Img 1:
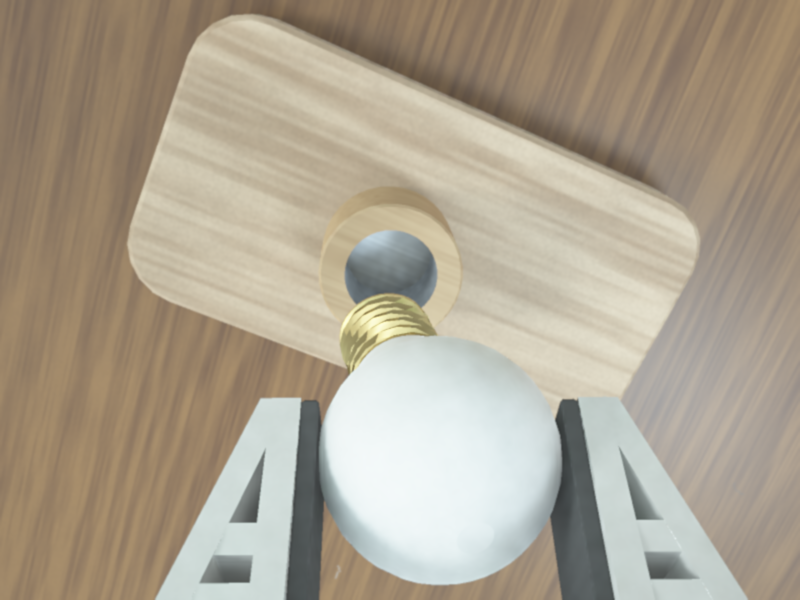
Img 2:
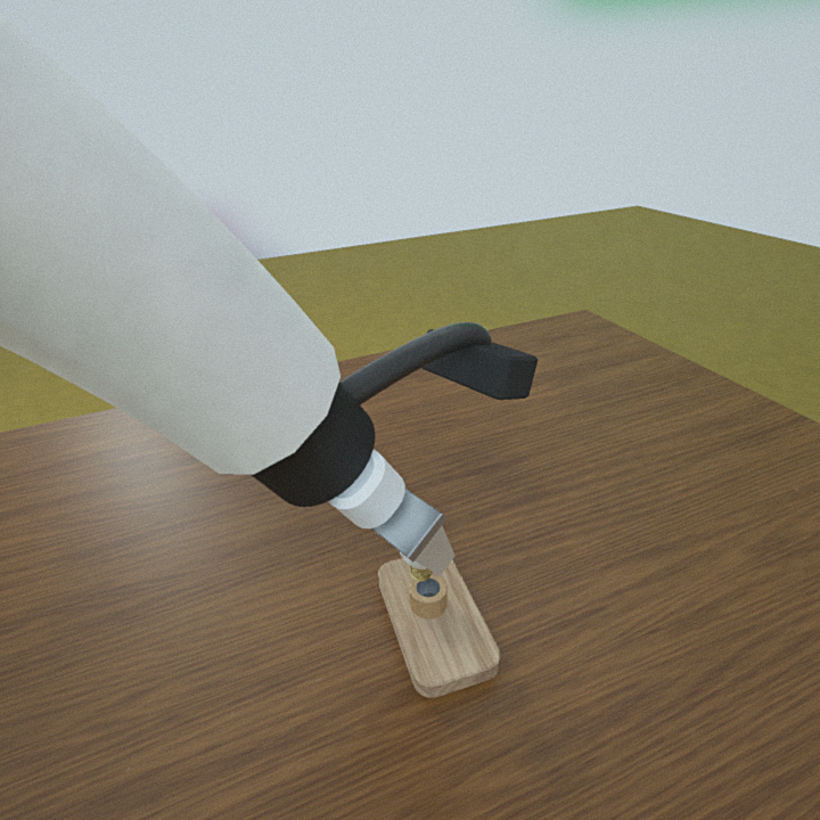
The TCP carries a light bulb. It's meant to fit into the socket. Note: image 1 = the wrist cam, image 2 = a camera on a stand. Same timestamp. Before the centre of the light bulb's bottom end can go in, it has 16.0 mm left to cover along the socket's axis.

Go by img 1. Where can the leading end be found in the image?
(384, 333)
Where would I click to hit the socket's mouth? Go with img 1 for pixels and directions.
(391, 275)
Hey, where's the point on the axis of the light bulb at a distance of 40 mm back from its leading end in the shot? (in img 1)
(462, 509)
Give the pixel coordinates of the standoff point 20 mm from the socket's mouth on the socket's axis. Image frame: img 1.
(395, 317)
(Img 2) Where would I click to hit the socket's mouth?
(428, 587)
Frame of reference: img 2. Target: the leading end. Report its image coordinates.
(421, 571)
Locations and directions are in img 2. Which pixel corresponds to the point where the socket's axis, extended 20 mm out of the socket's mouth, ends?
(427, 565)
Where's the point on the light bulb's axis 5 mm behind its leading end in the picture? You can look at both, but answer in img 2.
(421, 567)
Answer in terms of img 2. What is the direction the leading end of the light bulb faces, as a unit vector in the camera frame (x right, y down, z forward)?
[0.00, 0.73, 0.68]
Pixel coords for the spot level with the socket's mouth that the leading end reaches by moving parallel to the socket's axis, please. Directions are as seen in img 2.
(421, 589)
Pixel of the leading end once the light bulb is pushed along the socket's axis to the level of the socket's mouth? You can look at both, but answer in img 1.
(381, 298)
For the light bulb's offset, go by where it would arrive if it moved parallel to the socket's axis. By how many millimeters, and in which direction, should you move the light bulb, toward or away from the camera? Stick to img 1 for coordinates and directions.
4 mm toward the camera
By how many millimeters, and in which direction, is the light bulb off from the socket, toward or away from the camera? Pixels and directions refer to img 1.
4 mm away from the camera
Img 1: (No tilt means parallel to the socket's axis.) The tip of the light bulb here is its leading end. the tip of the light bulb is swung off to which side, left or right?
left
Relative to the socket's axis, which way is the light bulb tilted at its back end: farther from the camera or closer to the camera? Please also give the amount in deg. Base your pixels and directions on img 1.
Farther, 7°
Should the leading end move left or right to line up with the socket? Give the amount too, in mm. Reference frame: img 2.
Right, 4 mm
